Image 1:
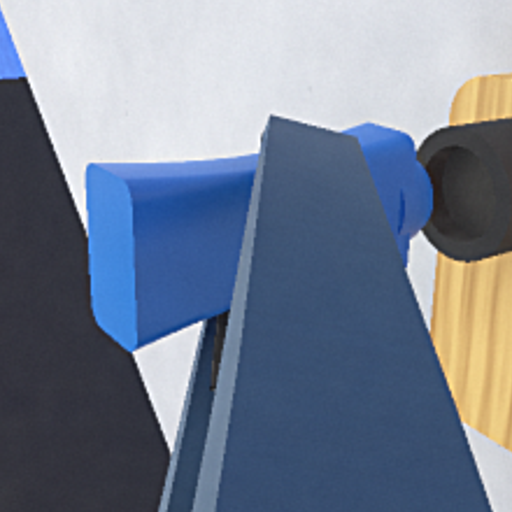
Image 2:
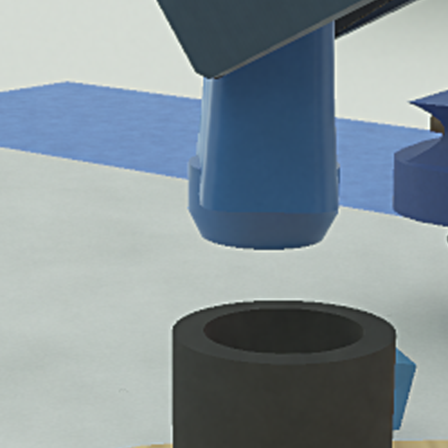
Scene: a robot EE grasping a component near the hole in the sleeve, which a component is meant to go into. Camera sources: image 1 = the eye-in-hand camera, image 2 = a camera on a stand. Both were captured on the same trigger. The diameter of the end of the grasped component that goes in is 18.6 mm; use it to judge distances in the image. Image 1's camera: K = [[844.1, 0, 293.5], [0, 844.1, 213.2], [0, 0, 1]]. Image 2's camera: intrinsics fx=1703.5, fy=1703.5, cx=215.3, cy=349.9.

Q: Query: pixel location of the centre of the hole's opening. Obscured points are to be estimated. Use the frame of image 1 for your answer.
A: (456, 194)

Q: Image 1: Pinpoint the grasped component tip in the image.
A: (404, 193)

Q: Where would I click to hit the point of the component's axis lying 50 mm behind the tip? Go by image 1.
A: (183, 241)

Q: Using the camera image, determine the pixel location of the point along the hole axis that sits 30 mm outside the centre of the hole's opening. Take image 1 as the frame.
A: (342, 219)

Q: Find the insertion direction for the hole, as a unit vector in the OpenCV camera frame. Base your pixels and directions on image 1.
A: [0.81, -0.16, 0.56]

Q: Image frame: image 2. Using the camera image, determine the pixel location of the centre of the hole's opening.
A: (283, 330)

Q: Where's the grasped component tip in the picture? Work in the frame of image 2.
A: (262, 234)

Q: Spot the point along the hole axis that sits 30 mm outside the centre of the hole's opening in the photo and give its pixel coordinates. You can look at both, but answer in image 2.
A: (287, 90)

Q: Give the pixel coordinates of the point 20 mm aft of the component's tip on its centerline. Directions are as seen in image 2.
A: (267, 72)

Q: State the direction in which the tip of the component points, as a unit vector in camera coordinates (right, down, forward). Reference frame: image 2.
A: [-0.02, 0.95, 0.30]

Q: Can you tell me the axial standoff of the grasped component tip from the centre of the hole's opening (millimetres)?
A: 11.9 mm

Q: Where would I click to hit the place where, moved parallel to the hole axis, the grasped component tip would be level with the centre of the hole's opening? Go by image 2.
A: (261, 327)

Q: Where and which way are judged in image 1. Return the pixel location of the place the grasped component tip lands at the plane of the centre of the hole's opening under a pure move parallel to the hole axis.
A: (447, 184)

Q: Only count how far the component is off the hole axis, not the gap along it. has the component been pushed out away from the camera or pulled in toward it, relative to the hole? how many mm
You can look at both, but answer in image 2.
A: pushed out away from the camera, 1.2 mm

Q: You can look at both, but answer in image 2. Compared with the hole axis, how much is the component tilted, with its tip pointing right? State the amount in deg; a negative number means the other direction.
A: -1.2
